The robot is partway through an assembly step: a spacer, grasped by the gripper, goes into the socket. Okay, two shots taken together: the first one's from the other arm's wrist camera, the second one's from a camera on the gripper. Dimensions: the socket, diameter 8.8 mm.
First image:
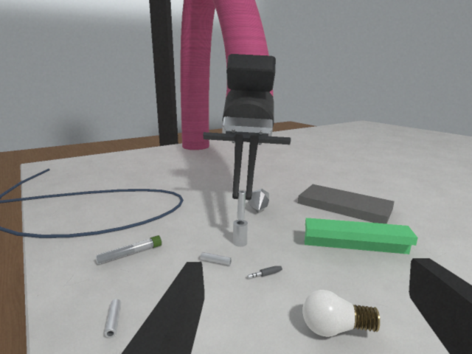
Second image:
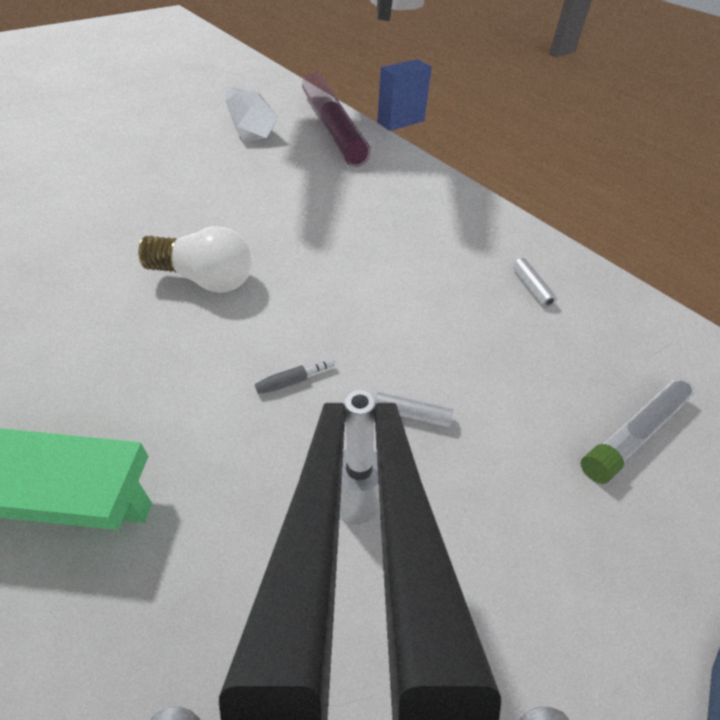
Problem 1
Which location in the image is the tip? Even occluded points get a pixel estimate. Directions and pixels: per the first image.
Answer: (240, 218)
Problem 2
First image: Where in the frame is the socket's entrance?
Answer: (240, 222)
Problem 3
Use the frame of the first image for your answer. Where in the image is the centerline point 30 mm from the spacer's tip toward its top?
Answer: (242, 192)
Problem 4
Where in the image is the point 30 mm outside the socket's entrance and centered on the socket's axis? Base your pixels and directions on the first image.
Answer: (240, 197)
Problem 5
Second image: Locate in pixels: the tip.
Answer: (360, 460)
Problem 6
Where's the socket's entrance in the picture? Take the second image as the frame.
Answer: (359, 468)
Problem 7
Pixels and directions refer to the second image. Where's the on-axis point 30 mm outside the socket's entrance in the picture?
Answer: (363, 414)
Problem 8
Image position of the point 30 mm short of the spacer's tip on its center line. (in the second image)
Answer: (360, 403)
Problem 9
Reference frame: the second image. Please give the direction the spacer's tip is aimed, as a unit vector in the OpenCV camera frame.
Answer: [0.00, 0.65, 0.76]
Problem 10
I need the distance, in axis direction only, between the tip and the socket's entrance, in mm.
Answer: 6 mm
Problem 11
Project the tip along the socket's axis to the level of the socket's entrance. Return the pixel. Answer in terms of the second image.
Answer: (359, 468)
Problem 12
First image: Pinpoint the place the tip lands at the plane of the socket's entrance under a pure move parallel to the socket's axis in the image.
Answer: (240, 222)
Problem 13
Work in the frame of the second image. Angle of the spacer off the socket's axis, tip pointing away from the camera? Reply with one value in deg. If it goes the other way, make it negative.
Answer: 0.3
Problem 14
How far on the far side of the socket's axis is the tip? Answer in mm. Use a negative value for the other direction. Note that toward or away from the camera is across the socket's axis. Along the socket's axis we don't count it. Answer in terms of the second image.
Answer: 0
